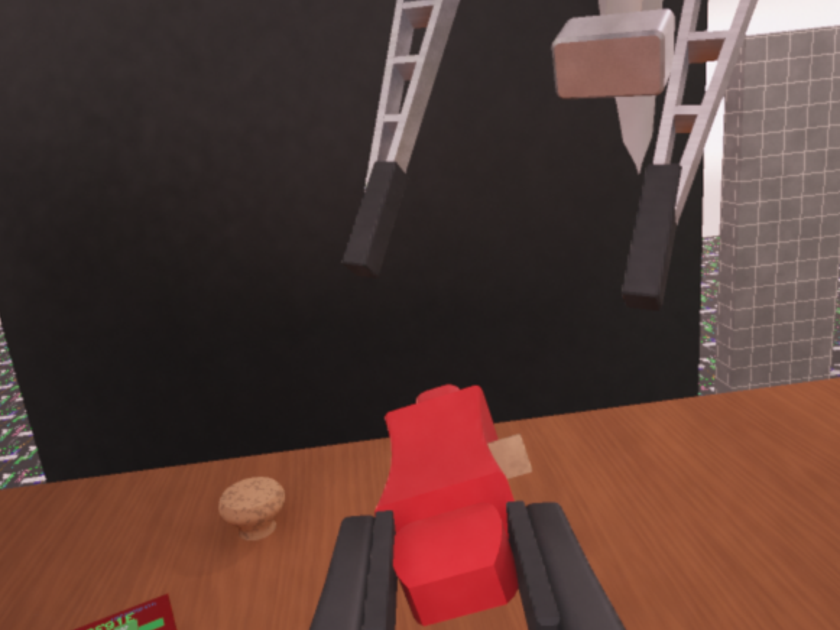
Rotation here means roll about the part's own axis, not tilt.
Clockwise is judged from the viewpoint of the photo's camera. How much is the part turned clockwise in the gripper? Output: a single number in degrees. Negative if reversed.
-13
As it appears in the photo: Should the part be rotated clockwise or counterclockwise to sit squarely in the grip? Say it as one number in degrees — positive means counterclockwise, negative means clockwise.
-13
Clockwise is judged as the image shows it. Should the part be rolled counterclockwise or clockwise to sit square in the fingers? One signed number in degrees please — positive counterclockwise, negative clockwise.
-13
